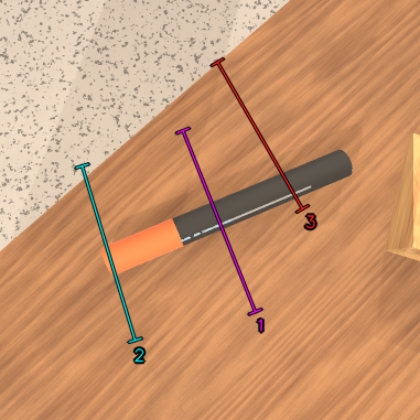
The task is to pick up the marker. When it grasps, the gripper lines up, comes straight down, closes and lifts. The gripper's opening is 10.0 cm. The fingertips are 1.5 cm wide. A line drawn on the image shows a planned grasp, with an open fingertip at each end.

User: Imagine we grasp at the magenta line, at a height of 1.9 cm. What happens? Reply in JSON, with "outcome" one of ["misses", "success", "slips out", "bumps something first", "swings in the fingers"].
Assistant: {"outcome": "misses"}
